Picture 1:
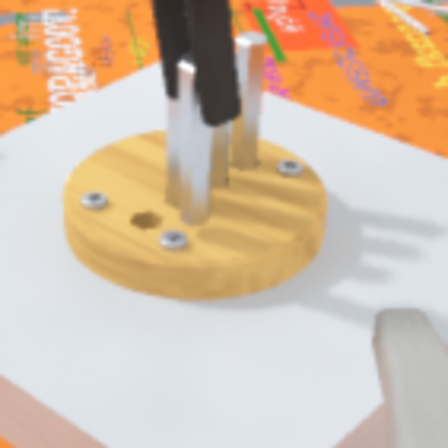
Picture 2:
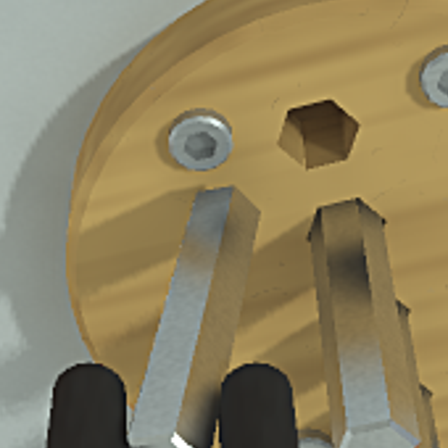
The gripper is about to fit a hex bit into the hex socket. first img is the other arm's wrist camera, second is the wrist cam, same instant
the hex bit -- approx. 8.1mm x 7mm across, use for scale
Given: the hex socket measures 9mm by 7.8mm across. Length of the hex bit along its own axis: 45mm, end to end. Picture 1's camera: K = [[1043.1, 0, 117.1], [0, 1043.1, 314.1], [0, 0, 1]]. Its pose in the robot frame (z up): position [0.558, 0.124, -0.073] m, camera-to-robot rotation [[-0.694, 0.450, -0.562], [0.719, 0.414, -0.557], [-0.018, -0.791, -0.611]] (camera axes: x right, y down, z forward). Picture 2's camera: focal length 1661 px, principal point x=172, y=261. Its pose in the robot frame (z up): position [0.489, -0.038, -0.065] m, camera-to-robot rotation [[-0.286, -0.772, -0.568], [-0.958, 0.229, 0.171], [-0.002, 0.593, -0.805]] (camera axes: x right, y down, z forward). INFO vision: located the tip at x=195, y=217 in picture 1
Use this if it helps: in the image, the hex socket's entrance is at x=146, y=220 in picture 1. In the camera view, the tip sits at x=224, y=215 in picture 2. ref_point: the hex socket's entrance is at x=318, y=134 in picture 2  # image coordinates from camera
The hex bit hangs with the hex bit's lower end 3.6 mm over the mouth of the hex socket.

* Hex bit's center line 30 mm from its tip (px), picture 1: x=196, y=118
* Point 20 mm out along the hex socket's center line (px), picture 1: x=146, y=149
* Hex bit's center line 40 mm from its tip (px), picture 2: x=170, y=435
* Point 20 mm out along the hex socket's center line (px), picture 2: x=332, y=245
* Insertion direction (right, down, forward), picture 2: [0.00, -0.59, 0.81]
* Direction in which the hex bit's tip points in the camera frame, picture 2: [0.14, -0.49, 0.86]
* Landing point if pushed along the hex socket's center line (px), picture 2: x=223, y=196
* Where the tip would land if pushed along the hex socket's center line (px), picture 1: x=194, y=230
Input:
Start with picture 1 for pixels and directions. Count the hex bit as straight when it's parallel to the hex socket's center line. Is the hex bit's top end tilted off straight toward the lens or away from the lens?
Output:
Toward the lens, 10 degrees.
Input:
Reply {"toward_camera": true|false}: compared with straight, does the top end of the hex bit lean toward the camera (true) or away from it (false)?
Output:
{"toward_camera": true}
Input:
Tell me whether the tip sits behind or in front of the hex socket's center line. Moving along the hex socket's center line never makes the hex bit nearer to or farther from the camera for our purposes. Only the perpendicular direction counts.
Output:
In front
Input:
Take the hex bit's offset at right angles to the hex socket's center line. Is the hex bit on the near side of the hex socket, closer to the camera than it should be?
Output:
Yes
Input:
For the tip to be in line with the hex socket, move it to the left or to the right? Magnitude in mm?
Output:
Left, 11.9 mm
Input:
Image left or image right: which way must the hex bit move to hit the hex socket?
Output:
Image left
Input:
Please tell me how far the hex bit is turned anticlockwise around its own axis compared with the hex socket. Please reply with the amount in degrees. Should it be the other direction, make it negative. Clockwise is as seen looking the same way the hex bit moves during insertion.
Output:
-1
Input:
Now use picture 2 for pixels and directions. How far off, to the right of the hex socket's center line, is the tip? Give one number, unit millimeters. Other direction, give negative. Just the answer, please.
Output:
-10.6
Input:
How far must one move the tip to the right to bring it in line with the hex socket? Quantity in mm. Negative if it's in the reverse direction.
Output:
+10.6
